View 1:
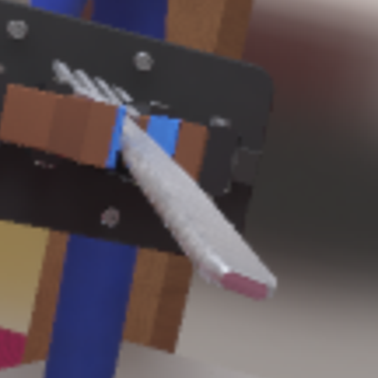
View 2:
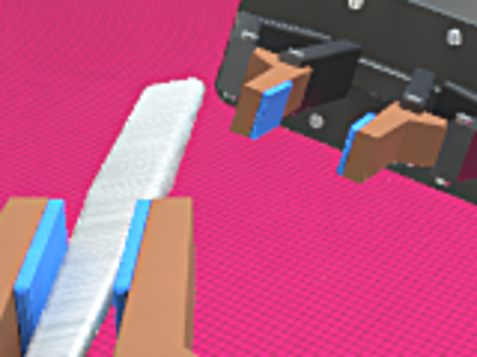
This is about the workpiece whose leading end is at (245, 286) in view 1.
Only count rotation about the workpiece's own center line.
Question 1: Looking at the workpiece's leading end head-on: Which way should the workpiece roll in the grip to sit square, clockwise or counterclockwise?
counterclockwise

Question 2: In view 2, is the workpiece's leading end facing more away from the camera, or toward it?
away

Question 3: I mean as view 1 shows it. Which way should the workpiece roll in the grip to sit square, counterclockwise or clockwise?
counterclockwise

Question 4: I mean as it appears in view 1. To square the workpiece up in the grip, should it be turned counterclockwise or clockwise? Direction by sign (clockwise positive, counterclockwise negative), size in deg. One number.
-10
